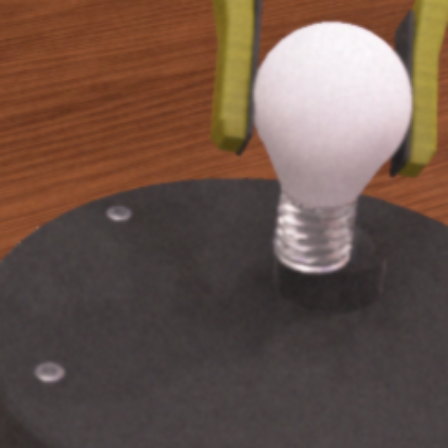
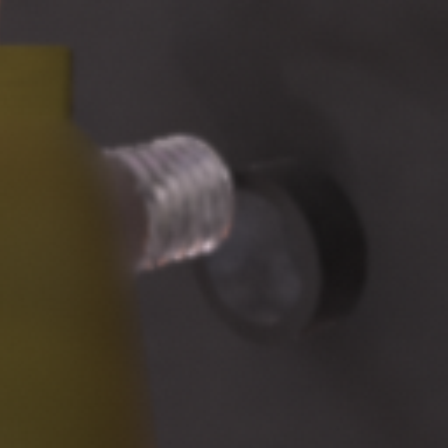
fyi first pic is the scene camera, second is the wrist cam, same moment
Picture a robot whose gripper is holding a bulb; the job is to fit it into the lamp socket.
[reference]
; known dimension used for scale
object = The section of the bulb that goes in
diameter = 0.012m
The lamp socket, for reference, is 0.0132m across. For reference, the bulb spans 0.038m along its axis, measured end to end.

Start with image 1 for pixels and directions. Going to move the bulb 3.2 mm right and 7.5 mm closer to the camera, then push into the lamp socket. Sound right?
No. That move goes the wrong way. Shift the bulb 3.2 mm right and 7.5 mm farther from the camera. Then push it straight in.
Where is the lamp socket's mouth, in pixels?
(333,242)
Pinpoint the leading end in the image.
(310,254)
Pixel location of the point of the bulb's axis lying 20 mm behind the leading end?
(326,139)
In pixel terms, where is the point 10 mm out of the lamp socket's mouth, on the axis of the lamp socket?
(341,187)
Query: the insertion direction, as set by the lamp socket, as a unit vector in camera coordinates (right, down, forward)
[-0.14, 0.92, 0.37]
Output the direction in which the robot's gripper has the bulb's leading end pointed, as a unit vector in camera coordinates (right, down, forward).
[-0.14, 0.92, 0.37]
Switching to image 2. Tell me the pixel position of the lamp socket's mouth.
(250,257)
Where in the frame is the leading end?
(195,192)
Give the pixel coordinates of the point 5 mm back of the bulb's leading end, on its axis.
(159,201)
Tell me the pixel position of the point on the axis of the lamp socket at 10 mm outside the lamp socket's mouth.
(176,279)
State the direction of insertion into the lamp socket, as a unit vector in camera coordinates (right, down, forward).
[0.78, -0.09, 0.62]
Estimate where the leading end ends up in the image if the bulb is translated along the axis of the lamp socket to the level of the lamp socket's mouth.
(208,189)
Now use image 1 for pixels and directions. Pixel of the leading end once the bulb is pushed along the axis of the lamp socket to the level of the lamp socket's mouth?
(309,264)
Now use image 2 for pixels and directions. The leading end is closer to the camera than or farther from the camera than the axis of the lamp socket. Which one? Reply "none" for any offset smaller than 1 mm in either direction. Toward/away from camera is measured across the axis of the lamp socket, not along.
Farther
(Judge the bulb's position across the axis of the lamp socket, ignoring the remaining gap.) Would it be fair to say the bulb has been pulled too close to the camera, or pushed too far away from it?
pushed
